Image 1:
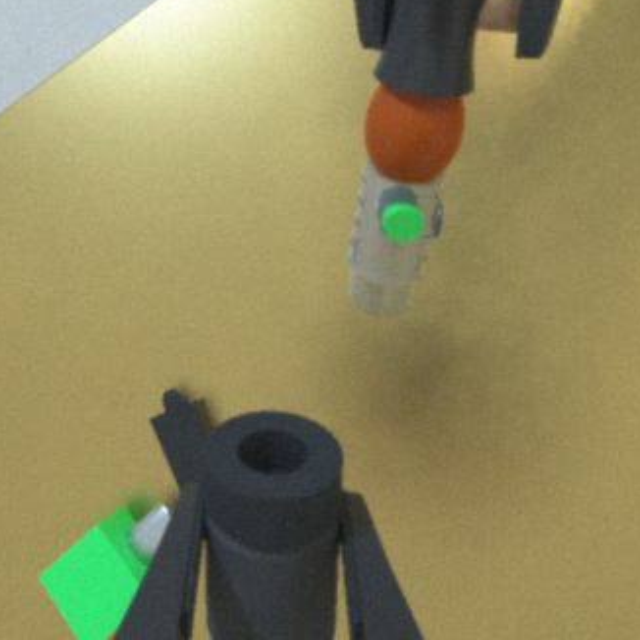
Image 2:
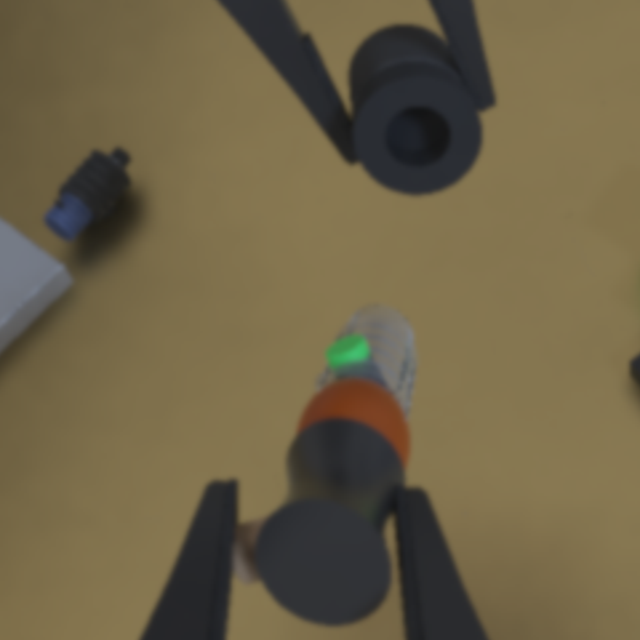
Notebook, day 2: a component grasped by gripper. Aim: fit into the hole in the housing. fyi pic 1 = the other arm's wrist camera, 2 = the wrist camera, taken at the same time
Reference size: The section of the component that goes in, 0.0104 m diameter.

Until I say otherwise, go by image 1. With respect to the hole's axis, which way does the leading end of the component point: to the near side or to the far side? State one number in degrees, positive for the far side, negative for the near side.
+11

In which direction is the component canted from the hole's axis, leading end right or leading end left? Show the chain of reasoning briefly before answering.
Leading end at (378, 298)
30 mm back along its center line: (410, 139)
If it were straight, that would be at (387, 126)
The difference has a component of 21.1 px right
At about 6.58 px/mm, that's 21.1 / 6.58 = 3.2 mm
Its rear end leans asin(3.2 / 30) = 6° that way, so its leading end points left
Answer: left

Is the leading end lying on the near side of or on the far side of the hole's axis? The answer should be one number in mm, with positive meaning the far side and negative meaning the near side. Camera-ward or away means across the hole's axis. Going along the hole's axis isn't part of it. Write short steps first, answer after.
Image 1: leading end at (378, 298), hole at (272, 451)
Image 2: leading end at (379, 334), hole at (417, 137)
Let g be the gap along the axis, d the offset away from image 1's camera, and s the offset to the right in image 1
s ≈ 15.7 mm
In image 1 it looks 25.1 mm out along the axis: 0.81 g + 0.59 d - 0.05 s = 25.1
In image 2 it looks 28.9 mm out along the axis: 0.39 g + 0.92 d + 0.1 s = 28.9
Solving: g = 14.9 mm, d = 23.4 mm
Answer: +23.4

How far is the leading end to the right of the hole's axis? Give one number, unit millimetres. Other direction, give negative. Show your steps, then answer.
Leading end at (378, 298), hole at (272, 451)
Gap along the axis ≈ 14.8 mm
Pushed straight in, it lands at (373, 375)
Its miss has a component of 97.8 px right
Scale that way ≈ 6.22 px/mm
Offset = 97.8 / 6.22 = 15.7 mm
Answer: +15.7

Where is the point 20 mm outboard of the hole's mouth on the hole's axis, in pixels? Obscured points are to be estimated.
(274, 330)

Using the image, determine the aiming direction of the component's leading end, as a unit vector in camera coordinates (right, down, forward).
[-0.06, 0.88, 0.46]

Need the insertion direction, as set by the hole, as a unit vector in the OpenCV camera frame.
[0.01, 0.96, 0.28]

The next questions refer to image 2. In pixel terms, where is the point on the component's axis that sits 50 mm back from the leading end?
(332, 524)

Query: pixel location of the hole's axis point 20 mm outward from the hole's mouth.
(430, 189)

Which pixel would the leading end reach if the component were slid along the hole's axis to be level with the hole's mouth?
(374, 286)
